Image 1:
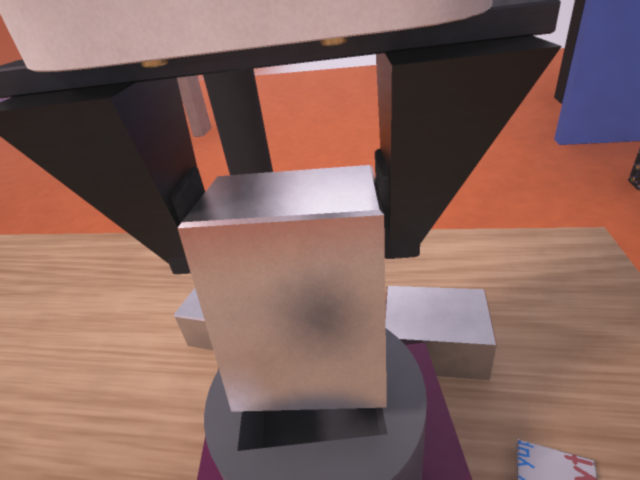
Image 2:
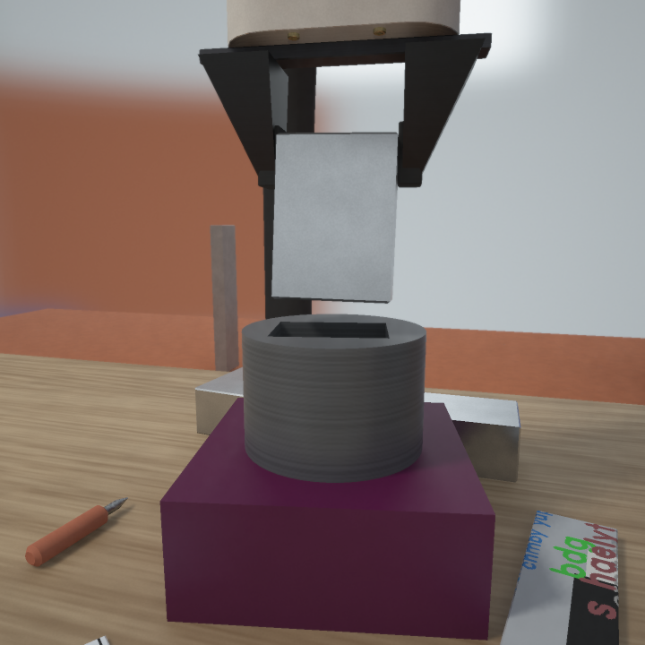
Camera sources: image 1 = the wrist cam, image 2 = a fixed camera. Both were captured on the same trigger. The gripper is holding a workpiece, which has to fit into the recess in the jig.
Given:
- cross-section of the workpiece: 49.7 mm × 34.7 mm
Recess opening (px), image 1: (310, 395)
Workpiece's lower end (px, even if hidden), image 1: (311, 369)
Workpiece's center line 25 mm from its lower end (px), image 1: (303, 314)
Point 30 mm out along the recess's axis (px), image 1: (298, 341)
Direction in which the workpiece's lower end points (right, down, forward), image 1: [0.09, 0.87, 0.48]
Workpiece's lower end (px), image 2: (335, 300)
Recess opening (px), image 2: (330, 329)
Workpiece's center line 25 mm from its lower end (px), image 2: (337, 243)
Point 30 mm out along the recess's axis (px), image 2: (330, 262)
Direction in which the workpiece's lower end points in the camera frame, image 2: [-0.04, 1.00, 0.07]
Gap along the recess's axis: 1.31 cm
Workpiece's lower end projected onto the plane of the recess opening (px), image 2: (335, 328)
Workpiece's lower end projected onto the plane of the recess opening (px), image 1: (315, 391)
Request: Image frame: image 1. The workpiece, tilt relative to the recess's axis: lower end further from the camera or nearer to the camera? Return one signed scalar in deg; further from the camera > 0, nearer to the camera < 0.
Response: -6
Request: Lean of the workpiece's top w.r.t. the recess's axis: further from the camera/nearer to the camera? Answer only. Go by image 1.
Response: Further
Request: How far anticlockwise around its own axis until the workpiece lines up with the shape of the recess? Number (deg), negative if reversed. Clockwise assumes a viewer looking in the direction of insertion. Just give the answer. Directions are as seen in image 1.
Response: 5
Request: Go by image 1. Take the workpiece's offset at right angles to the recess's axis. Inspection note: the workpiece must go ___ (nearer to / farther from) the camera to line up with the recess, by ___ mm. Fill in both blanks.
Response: Nearer to, 0.9 mm
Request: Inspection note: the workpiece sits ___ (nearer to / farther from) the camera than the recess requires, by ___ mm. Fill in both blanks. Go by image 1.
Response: Farther from, 0.9 mm
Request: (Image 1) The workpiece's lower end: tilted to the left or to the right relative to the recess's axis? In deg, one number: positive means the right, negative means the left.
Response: -2
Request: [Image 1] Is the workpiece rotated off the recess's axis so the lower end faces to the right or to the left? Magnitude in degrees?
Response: 2 degrees left
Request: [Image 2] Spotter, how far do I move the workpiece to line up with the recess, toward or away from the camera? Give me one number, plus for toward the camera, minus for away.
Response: +1.1 mm
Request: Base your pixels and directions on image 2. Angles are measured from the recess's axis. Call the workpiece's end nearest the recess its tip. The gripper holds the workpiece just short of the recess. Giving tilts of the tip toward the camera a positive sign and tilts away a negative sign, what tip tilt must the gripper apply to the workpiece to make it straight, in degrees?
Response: -6°
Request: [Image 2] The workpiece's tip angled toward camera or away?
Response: toward
